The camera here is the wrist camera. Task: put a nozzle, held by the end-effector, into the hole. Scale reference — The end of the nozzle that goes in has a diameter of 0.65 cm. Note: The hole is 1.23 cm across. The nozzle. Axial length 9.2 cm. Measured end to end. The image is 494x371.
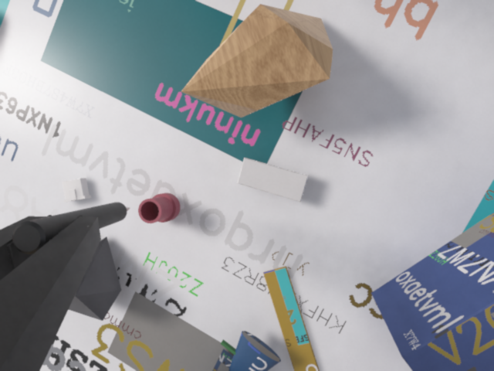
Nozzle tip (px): (129, 208)
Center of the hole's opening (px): (149, 211)
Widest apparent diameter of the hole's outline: 20 px
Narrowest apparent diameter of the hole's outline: 18 px
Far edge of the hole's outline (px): (140, 213)
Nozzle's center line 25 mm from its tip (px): (112, 213)
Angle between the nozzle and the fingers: 17°
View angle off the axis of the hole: 27°
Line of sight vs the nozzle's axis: 19°
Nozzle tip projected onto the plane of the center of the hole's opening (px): (146, 204)
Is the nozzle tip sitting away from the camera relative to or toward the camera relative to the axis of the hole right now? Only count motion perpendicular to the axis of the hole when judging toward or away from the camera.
Away
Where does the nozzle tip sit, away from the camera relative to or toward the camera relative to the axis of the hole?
Away
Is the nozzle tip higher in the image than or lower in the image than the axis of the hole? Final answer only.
Higher
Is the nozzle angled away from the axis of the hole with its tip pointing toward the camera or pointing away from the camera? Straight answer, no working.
Away
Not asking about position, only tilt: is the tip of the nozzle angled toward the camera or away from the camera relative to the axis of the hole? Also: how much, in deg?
11° away
